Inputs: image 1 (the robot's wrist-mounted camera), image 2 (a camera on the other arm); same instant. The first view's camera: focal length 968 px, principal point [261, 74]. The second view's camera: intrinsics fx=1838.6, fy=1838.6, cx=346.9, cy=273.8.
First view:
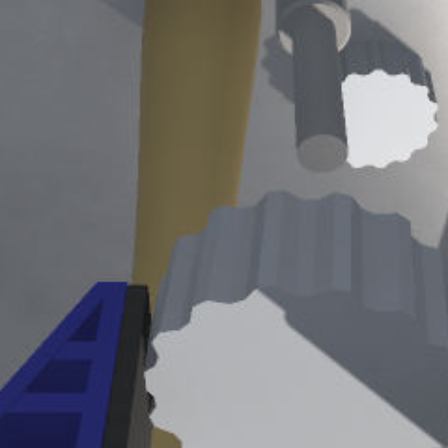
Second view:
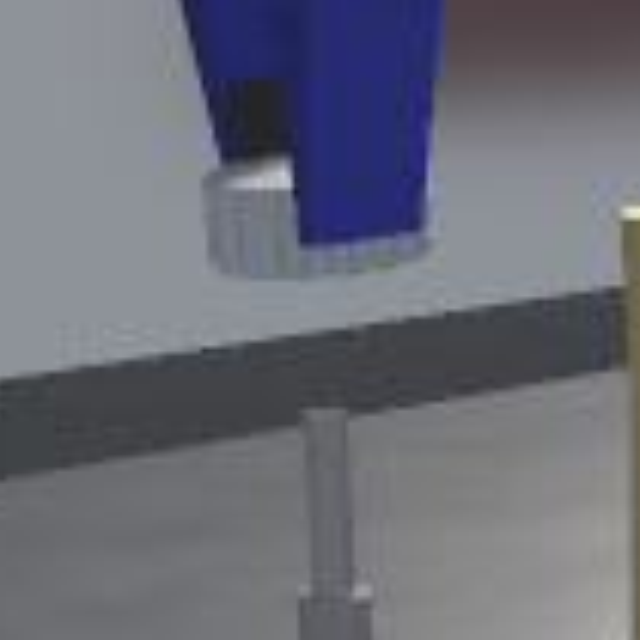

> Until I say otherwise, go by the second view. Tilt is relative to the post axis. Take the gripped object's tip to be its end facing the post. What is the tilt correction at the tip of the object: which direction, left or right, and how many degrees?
Left, 1.7°
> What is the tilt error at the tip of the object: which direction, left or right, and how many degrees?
Right, 1.7°
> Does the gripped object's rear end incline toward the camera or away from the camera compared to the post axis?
Toward
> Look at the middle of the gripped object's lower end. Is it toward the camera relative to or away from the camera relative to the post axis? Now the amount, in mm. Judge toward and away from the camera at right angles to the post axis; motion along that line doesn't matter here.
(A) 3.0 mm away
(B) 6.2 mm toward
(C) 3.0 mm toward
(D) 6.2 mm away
C
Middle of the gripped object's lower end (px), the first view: [307, 301]
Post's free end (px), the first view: [322, 154]
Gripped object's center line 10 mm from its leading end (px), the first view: [303, 370]
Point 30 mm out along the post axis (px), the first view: [335, 330]
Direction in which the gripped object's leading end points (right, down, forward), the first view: [0.08, -0.57, 0.82]
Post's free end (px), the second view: [324, 412]
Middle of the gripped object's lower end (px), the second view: [321, 255]
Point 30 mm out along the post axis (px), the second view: [314, 227]
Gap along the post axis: 25.9 mm
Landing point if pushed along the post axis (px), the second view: [329, 416]
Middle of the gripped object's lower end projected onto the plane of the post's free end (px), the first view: [300, 153]
